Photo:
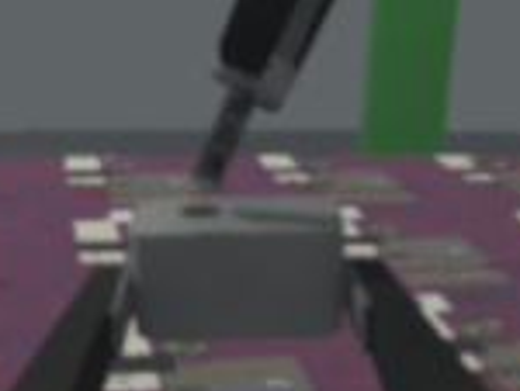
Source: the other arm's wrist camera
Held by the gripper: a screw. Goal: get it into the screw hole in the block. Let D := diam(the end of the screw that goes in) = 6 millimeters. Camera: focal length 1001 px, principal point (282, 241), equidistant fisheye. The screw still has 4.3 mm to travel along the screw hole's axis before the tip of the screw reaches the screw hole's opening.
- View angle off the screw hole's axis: 73 degrees
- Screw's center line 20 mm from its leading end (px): (248, 81)
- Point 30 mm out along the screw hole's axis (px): (197, 39)
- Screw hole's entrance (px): (202, 210)
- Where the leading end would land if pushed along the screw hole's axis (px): (204, 208)
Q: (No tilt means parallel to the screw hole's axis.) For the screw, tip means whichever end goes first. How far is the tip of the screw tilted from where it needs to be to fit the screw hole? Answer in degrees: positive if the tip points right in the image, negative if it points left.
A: -25°
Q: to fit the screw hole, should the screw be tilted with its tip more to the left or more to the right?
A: right
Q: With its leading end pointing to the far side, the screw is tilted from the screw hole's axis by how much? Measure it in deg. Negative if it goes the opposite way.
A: -23
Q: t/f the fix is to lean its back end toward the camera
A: true
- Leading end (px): (204, 184)
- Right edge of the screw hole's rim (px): (224, 209)
